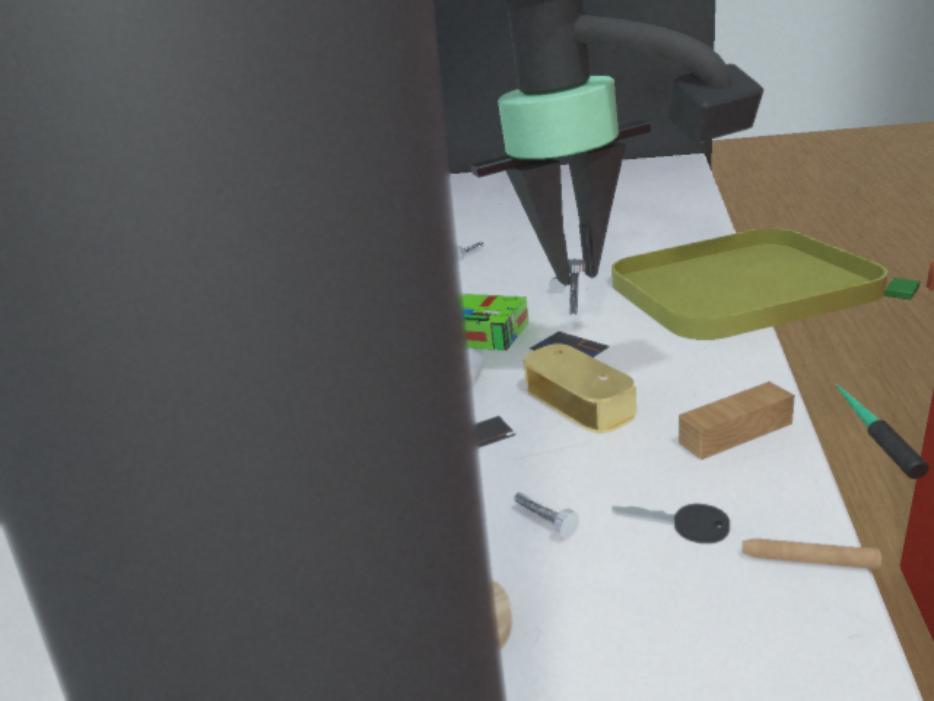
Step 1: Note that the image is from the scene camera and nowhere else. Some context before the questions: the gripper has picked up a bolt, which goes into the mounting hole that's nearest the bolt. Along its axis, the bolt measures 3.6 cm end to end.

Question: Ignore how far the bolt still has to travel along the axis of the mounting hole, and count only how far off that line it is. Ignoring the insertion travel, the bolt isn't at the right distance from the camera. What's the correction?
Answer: Bring it closer to the camera.

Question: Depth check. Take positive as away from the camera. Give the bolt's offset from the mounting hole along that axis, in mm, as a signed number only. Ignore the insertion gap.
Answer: +6.1

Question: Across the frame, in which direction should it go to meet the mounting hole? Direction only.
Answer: left

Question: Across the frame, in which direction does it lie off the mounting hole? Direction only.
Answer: right

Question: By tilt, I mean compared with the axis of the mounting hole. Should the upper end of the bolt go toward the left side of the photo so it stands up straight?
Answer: Yes

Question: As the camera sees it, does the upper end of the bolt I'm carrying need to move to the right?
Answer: No
